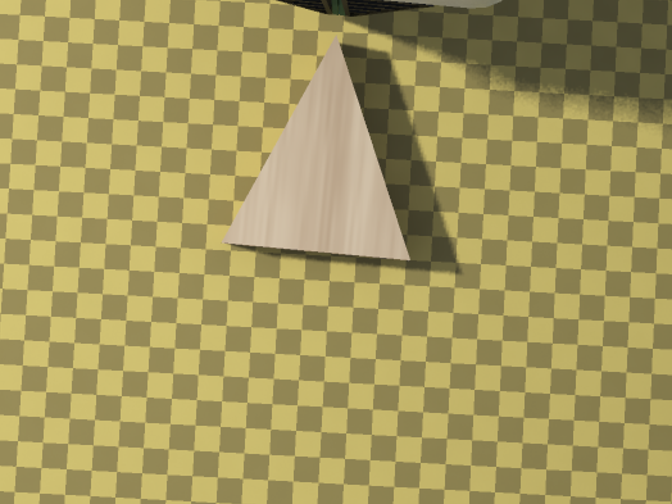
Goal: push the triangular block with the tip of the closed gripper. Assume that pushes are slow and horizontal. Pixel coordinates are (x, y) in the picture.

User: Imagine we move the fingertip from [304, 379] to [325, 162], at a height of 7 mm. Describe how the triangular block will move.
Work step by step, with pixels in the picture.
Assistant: In the picture, it goes mostly up.
The center of mass is at [323, 180].
The push's line passes through the center of mass.
Pushing up, through the center of mass, slides it with almost no turn.
Answer: It slides along with almost no turn.
